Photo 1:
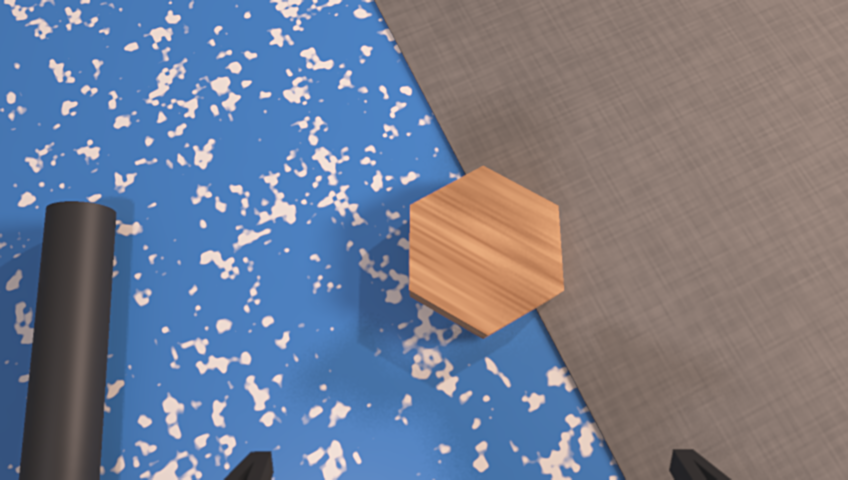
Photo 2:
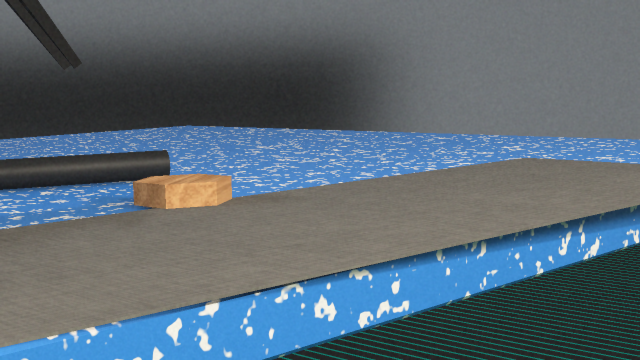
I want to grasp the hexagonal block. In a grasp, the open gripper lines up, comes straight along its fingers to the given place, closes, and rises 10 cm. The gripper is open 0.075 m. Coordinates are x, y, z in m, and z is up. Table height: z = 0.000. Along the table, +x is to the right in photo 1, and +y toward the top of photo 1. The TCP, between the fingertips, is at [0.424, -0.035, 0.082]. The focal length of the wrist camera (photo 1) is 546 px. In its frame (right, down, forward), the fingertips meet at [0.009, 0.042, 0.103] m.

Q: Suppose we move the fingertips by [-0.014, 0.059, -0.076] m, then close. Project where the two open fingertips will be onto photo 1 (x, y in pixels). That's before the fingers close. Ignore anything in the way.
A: [300, 255] and [514, 255]

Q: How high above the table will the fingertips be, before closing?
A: 0.006 m

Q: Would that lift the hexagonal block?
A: No
